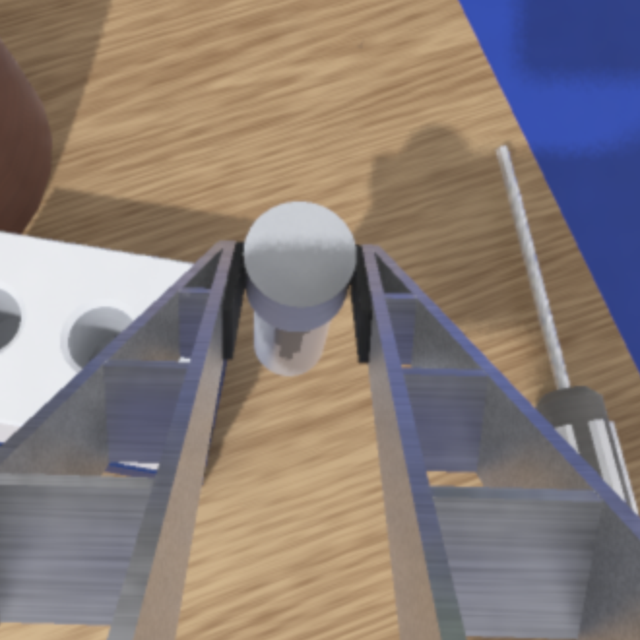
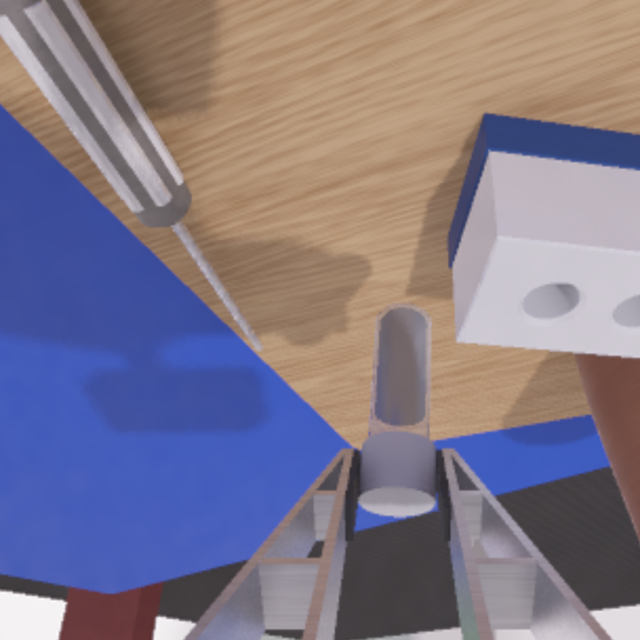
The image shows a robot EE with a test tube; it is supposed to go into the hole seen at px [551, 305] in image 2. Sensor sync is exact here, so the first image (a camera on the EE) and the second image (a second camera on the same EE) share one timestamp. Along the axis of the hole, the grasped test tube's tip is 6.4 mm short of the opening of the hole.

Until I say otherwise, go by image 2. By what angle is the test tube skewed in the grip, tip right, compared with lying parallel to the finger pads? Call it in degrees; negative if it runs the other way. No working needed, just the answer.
1.9
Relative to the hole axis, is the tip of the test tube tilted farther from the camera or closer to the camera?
Farther
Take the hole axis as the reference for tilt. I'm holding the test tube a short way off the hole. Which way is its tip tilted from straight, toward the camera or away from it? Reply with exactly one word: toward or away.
away
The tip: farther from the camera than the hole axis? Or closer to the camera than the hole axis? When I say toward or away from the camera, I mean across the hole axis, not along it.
Closer
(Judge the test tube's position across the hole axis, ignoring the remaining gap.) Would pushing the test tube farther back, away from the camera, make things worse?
No
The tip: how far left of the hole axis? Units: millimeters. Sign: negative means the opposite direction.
42.0
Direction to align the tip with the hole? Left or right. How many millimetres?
42.0 mm right
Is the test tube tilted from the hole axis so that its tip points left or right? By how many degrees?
1.7° right
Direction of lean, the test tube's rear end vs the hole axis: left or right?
Left
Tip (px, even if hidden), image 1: x=288, y=343
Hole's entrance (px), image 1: x=102, y=338
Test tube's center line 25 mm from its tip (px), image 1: x=293, y=309
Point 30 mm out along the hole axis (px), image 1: x=73, y=293
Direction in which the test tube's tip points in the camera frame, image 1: [-0.04, 0.29, 0.96]
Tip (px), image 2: x=403, y=319
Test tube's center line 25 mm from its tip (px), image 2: x=400, y=394
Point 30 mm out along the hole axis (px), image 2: x=563, y=395
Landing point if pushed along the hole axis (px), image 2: x=403, y=301
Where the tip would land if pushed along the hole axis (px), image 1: x=288, y=351
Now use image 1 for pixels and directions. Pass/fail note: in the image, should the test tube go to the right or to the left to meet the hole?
To the left
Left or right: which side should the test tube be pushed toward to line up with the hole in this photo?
left
